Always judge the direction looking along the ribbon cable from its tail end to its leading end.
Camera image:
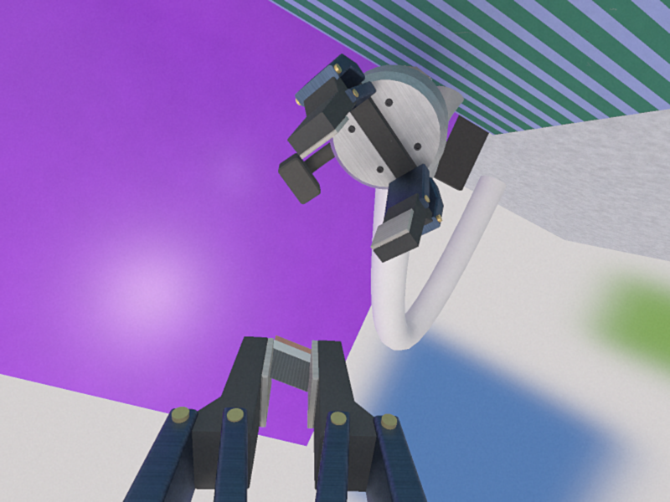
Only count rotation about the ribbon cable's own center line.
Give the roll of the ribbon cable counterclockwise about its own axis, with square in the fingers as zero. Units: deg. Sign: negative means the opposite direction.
-19
